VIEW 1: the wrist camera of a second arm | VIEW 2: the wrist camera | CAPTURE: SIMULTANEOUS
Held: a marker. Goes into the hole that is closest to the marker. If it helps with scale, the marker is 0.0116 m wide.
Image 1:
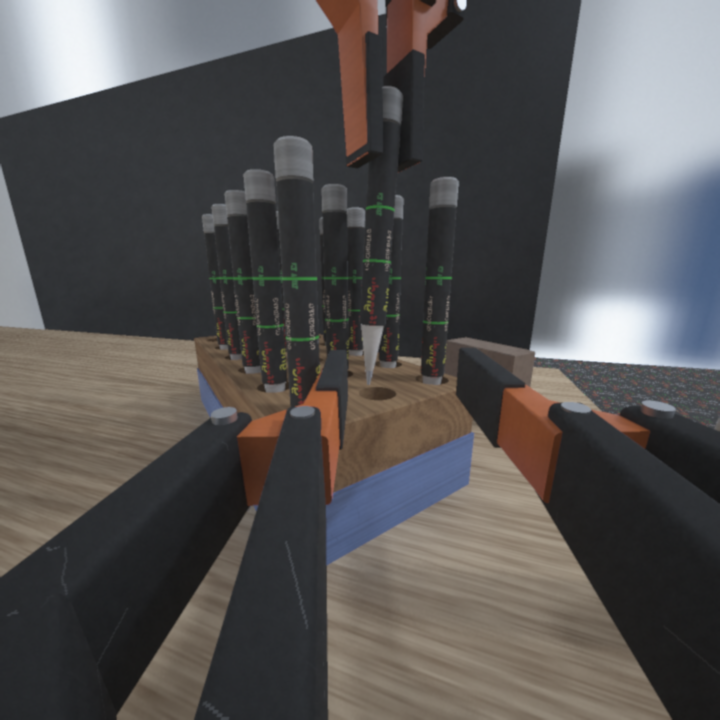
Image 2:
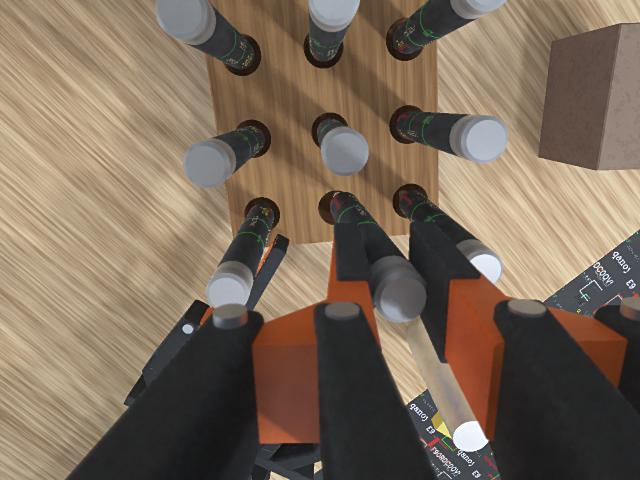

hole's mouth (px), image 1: (377, 393)
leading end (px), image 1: (368, 384)
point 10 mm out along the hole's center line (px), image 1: (377, 371)
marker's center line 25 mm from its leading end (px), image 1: (372, 330)
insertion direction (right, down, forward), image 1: [0.00, 0.97, 0.26]
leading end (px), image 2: (335, 192)
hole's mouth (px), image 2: (336, 208)
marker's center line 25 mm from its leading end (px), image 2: (343, 204)
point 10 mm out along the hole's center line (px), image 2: (337, 213)
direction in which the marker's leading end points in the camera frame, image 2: [-0.09, -0.29, 0.95]
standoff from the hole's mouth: 1.8 mm
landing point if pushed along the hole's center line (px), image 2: (335, 192)
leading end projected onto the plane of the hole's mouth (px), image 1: (368, 388)

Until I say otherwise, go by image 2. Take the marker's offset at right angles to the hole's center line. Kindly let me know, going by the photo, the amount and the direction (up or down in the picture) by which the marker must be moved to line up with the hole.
Down, 7.4 mm

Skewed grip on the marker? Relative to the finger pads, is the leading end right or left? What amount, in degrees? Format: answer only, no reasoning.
6° left

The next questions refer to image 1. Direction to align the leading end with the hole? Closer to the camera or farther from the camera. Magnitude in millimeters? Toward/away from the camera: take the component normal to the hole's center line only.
6.1 mm closer

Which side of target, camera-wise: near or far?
Far.

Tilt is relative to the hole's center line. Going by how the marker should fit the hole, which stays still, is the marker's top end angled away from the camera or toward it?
The top end is angled 2 degrees away from the camera.

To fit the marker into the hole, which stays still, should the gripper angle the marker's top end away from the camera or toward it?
Angle the top end 2 degrees toward the camera.
